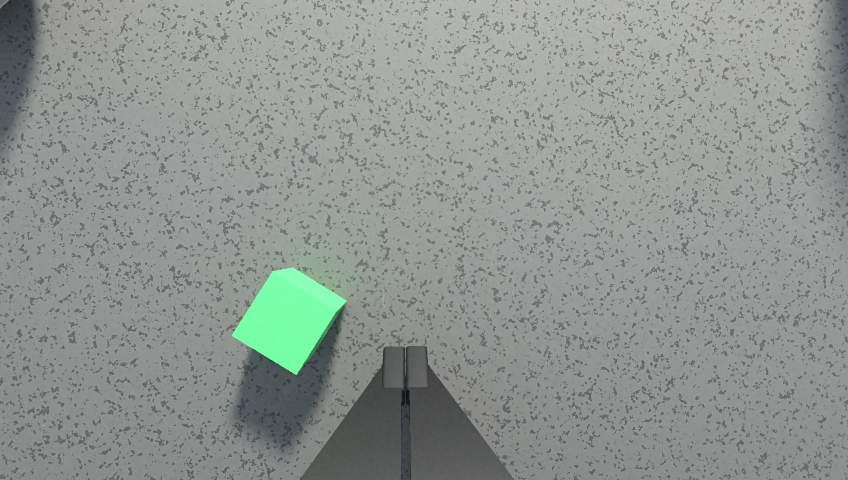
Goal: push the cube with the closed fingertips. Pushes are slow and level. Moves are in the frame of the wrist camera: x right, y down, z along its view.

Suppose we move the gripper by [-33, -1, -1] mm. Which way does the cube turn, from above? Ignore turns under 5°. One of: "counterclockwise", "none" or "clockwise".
clockwise

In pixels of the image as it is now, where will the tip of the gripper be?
[304, 350]

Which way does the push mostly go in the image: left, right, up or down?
left

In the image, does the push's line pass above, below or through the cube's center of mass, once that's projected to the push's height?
Below it
